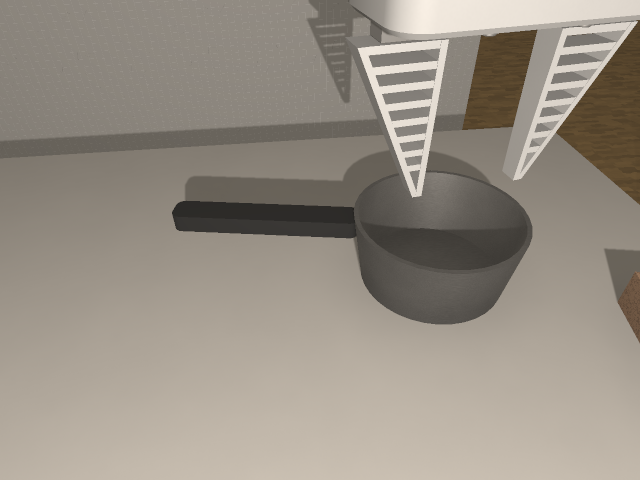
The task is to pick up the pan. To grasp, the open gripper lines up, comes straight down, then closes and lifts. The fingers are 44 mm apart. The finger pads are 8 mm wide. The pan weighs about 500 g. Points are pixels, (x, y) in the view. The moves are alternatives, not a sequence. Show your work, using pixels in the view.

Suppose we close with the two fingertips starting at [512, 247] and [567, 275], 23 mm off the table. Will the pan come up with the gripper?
Way in: a finger hits the pan at [524, 212].
Answer: No

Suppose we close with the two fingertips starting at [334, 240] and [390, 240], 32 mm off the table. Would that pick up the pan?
Way in: a finger hits the pan at [329, 215].
Answer: No
